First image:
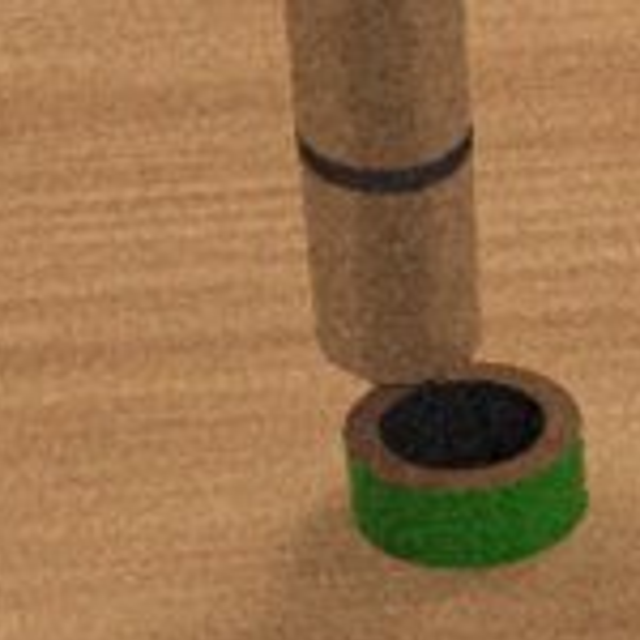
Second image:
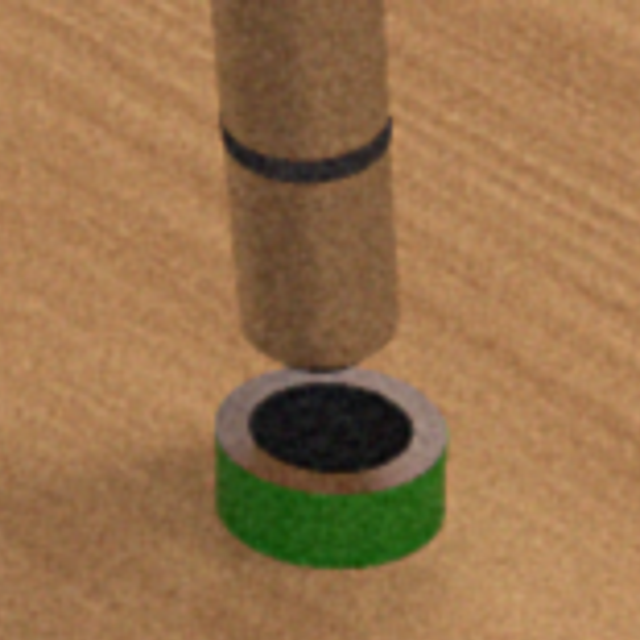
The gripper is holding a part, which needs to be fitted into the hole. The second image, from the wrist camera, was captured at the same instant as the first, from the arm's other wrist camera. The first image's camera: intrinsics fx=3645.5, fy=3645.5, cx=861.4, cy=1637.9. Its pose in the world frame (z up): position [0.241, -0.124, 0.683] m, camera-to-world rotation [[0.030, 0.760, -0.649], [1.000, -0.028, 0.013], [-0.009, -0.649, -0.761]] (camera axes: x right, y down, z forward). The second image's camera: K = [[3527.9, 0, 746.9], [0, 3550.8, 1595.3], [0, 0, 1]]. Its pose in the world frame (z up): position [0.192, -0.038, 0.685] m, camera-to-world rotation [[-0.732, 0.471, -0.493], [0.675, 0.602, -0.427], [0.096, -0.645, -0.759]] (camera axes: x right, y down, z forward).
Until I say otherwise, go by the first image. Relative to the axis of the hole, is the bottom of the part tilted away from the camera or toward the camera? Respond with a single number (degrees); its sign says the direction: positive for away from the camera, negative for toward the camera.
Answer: 6.9

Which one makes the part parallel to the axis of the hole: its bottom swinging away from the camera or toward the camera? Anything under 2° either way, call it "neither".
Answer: toward

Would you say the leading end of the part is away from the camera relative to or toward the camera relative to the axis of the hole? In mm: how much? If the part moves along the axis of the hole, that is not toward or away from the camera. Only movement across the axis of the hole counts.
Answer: 1 mm away

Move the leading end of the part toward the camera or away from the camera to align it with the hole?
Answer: toward

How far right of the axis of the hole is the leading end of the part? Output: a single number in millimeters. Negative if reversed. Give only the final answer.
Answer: -2

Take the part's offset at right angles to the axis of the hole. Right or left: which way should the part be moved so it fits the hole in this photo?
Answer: right

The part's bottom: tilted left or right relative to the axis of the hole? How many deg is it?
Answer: 1.9° left

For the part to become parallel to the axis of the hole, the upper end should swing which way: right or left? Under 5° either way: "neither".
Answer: neither
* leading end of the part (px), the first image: (400, 352)
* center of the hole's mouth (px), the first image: (462, 425)
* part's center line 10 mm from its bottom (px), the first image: (383, 116)
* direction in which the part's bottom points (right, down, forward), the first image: [-0.04, 0.56, 0.83]
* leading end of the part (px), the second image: (320, 337)
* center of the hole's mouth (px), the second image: (331, 428)
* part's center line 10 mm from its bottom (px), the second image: (304, 107)
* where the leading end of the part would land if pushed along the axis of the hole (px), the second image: (320, 394)
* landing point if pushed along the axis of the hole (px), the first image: (407, 410)

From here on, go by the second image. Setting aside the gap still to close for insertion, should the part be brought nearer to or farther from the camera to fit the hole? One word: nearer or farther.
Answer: nearer
